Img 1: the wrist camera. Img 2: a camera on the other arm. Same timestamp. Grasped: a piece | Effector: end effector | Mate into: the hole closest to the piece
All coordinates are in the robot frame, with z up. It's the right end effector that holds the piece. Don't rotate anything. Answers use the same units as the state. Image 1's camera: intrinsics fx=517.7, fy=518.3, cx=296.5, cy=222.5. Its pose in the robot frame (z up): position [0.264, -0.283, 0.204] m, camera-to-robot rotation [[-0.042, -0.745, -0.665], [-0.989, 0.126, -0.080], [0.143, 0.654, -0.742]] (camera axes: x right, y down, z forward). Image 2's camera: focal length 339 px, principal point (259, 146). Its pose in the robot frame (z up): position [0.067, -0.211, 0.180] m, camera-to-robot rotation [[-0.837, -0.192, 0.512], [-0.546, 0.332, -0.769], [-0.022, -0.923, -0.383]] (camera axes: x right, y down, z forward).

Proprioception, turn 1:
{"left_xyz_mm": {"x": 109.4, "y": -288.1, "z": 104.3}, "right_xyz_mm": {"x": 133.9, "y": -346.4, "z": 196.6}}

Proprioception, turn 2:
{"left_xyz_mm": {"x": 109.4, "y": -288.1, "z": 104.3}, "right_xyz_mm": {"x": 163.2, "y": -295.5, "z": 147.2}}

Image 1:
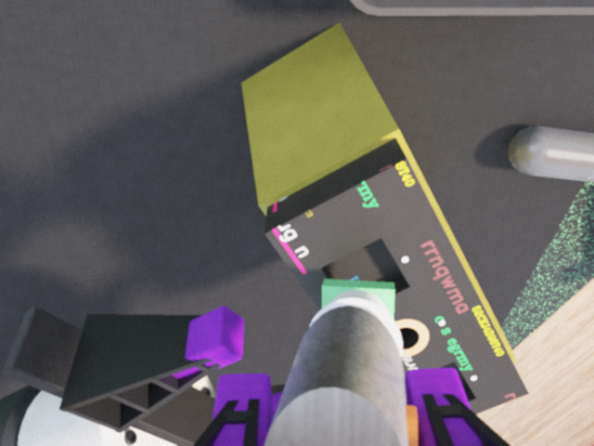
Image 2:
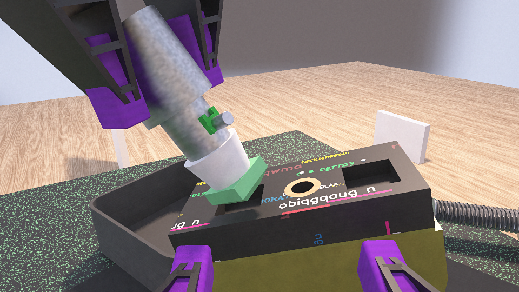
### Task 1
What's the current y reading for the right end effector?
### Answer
-295.5 mm
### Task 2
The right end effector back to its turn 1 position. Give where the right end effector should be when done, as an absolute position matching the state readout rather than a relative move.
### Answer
{"x": 133.9, "y": -346.4, "z": 196.6}
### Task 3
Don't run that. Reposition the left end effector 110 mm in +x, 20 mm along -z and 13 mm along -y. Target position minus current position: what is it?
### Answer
{"x": 110.0, "y": -13.0, "z": -20.0}
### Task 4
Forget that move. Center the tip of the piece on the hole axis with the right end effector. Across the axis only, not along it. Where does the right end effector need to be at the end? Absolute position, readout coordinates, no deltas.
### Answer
{"x": 170.1, "y": -298.3, "z": 145.9}
